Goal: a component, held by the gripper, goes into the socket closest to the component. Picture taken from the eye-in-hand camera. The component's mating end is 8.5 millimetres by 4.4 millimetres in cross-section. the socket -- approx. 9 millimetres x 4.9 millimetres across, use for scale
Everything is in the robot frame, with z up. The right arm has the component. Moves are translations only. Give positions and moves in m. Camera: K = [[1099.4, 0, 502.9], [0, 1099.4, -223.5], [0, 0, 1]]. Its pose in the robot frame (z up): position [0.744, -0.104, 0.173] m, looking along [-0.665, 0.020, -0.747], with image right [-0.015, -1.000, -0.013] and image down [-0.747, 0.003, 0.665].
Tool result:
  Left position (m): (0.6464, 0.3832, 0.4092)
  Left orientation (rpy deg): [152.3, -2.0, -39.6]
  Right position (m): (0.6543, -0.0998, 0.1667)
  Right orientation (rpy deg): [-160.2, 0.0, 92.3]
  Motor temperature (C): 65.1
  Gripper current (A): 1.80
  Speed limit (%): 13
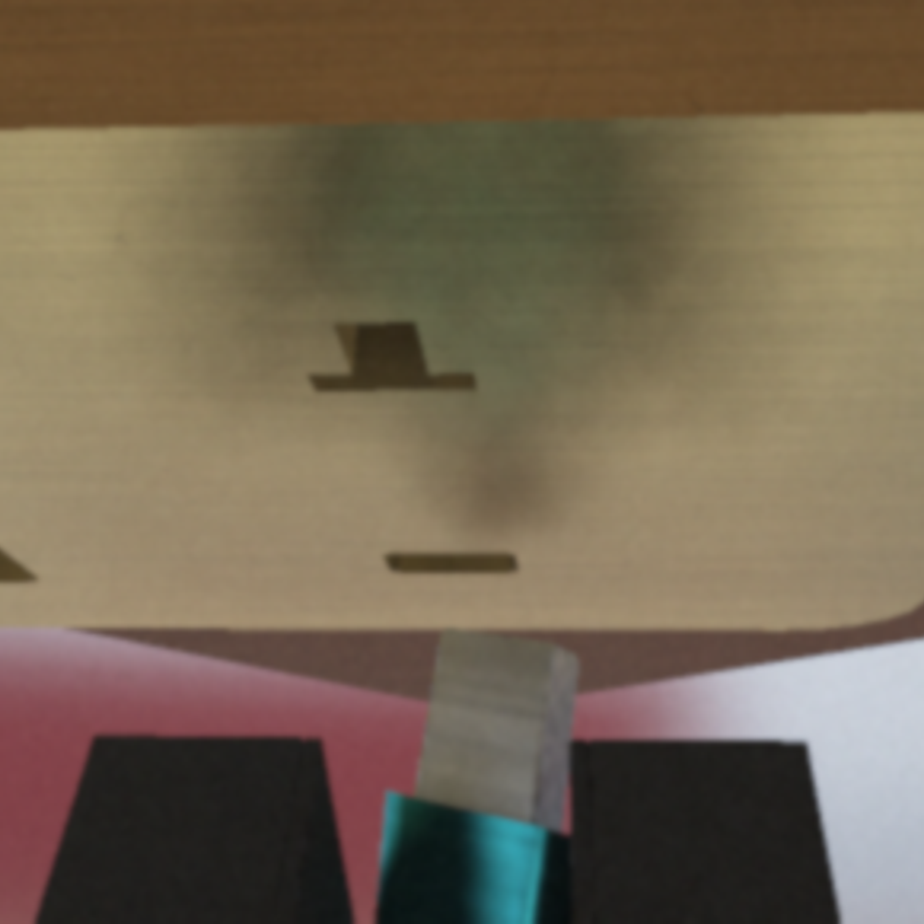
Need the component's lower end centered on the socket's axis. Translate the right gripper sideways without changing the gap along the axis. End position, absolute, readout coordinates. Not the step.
(0.6552, -0.0958, 0.1667)
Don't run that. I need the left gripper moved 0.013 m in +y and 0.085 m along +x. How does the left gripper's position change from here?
(0.0850, 0.0130, 0.0000)
